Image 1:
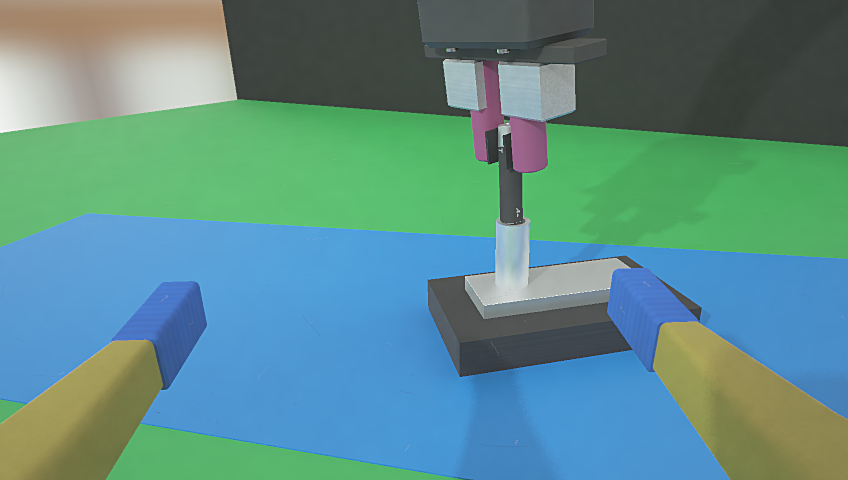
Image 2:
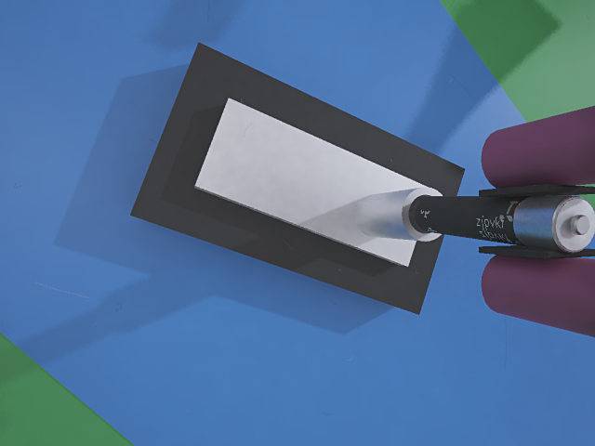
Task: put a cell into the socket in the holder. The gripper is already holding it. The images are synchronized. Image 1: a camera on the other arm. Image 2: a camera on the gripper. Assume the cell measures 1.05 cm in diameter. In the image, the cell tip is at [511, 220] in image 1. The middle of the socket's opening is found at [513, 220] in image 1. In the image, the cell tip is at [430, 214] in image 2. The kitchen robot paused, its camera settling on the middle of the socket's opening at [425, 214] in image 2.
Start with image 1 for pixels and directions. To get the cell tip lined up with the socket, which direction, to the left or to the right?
right
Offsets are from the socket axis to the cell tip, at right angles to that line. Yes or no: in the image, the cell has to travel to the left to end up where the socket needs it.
No
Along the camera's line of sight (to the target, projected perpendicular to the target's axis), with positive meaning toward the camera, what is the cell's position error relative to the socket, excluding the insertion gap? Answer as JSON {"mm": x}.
{"mm": 0.8}
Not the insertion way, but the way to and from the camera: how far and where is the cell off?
0.8 mm too close to the camera
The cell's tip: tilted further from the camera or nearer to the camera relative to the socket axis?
nearer
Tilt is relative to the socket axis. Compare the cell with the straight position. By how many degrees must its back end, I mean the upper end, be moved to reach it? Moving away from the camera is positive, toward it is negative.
-3°
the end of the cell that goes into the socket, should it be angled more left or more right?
left
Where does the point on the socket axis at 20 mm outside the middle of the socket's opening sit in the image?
[514, 179]
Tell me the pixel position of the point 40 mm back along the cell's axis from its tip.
[509, 133]
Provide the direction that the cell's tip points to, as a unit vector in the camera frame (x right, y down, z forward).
[0.07, 0.95, 0.32]
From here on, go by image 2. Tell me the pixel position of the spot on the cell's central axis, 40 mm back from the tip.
[556, 223]
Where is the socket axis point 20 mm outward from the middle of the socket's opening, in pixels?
[474, 212]
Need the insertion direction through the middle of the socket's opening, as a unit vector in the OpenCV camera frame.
[-0.27, 0.00, 0.96]
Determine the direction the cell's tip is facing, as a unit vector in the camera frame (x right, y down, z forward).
[-0.27, -0.06, 0.96]
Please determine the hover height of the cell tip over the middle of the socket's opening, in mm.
0.4 mm
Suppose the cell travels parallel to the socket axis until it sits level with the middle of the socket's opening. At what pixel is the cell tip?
[429, 214]
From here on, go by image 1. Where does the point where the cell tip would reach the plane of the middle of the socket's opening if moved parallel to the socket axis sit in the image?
[511, 221]
